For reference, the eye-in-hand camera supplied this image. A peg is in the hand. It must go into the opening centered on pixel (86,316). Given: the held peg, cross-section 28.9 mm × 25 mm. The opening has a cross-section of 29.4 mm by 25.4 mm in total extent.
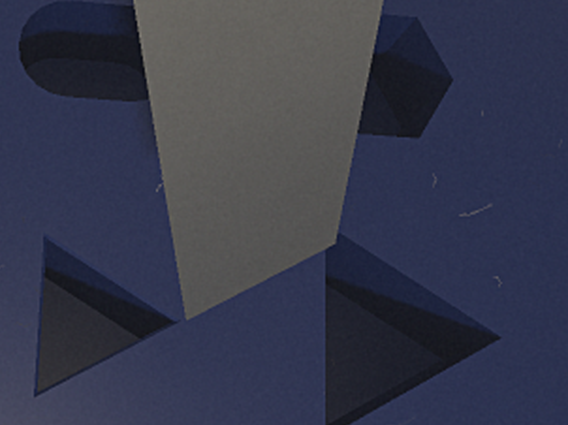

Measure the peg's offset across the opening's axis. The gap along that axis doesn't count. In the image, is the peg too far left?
No

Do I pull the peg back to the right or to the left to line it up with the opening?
left
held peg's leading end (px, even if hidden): (238, 242)

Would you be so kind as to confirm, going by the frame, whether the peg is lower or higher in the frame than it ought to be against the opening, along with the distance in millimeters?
Higher, 8.5 mm

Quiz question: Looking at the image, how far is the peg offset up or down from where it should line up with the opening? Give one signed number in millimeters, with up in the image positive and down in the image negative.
+8.5 mm

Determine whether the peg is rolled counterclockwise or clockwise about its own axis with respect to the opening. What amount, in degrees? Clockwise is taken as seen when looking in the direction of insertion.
1° clockwise
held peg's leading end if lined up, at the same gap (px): (104, 286)

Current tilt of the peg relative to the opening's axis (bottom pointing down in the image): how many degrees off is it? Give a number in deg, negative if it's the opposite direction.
5
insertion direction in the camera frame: [-0.18, 0.29, 0.94]
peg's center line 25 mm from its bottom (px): (237, 195)
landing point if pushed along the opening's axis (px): (206, 276)
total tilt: 13°
